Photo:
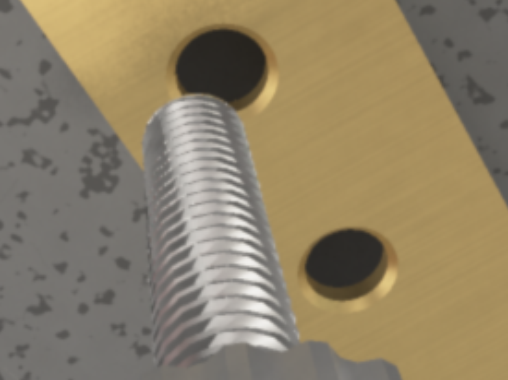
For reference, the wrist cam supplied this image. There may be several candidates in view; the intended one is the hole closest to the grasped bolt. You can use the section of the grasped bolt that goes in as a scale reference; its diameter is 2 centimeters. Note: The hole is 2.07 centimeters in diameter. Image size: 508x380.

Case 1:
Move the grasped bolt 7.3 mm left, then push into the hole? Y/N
No. That move goes the wrong way. Swing the grasped bolt's back end 2° left, pivoting on its tip. Shift the grasped bolt 7.3 mm right. Then guide it straight in.
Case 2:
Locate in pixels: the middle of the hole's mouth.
(222, 76)
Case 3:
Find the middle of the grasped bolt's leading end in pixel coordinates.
(193, 138)
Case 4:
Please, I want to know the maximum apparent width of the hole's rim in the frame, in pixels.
95
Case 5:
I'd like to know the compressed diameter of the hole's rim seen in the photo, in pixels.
85
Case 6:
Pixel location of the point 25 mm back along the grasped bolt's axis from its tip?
(205, 211)
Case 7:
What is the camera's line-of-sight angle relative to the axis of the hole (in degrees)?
25
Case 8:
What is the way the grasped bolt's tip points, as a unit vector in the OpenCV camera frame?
[-0.17, -0.34, 0.92]
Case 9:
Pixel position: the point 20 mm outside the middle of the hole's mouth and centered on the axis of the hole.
(229, 117)
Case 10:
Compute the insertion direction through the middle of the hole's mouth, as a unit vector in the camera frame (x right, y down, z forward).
[-0.13, -0.33, 0.93]
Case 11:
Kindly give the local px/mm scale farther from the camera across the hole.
4.2
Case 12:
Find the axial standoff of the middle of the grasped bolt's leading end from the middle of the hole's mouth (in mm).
27.5
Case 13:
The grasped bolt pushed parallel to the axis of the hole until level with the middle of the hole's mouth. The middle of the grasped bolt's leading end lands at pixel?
(189, 78)
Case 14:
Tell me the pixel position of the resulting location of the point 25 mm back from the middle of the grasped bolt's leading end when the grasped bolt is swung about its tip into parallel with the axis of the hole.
(199, 209)
